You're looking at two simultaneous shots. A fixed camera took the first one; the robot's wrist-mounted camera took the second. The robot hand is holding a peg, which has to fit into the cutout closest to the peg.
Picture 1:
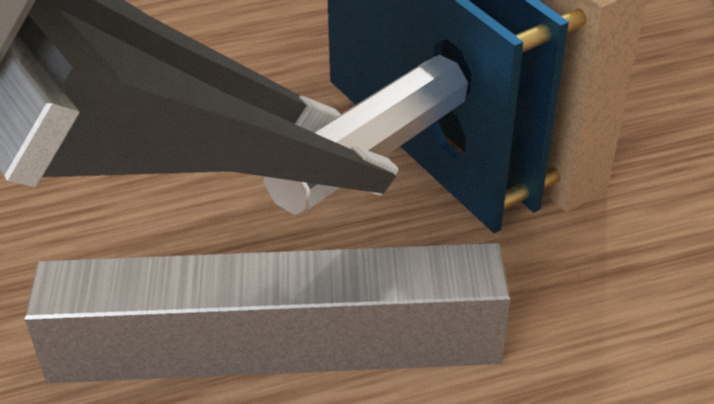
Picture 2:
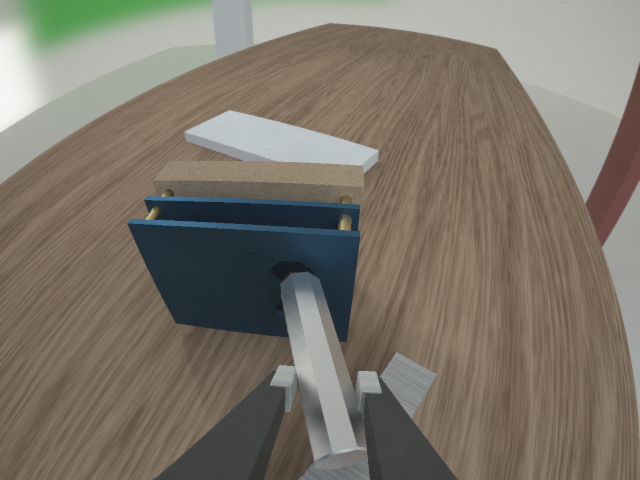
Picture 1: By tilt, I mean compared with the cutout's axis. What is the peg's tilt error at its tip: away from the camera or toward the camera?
The tip is off by 17° away from the camera.
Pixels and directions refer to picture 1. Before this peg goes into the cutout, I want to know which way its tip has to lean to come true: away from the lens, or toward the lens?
Toward the lens
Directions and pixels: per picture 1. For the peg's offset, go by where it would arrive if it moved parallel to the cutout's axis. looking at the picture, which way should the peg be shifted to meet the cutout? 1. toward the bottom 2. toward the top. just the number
2
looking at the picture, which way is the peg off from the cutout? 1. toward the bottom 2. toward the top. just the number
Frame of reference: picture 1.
1
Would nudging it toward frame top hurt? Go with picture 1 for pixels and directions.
No
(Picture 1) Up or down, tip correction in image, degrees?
Down 7°
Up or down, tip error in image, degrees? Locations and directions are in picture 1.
Up 7°
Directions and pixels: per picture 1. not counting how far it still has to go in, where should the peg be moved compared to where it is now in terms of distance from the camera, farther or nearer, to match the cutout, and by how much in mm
farther, 3 mm
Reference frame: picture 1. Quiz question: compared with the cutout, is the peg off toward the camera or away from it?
Toward it
